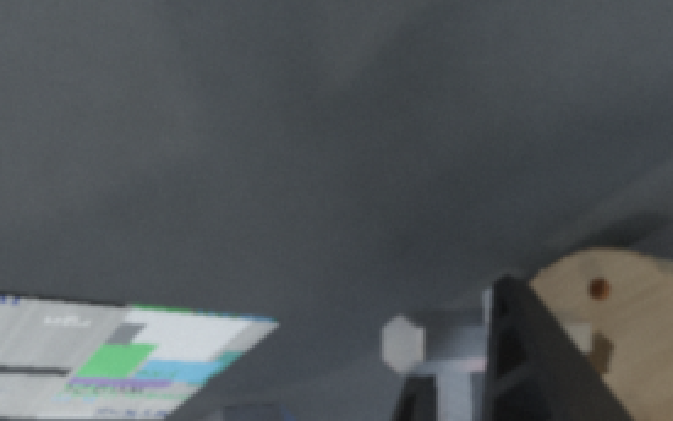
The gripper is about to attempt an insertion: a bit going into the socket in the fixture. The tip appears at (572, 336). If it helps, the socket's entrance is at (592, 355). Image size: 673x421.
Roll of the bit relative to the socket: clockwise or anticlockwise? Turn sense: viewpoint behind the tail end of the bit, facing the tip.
anticlockwise
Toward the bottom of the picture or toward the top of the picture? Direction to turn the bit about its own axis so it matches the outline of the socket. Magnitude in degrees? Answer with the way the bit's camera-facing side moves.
down, 5°
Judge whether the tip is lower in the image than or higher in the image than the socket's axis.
higher
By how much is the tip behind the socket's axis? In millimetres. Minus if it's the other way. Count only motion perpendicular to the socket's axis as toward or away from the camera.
+1.7
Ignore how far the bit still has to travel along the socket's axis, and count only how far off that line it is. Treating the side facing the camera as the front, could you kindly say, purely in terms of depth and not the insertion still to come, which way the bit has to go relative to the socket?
Toward the front
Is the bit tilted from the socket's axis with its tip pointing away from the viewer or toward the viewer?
away
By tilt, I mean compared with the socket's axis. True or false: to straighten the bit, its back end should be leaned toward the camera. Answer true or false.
false
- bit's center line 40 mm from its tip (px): (408, 343)
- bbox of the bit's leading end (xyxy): [556, 314, 590, 358]
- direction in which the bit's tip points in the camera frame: [0.72, -0.02, 0.69]
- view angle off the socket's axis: 36°
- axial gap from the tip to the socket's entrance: 3.7 mm
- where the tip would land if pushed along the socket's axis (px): (585, 338)
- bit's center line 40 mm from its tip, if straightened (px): (397, 312)
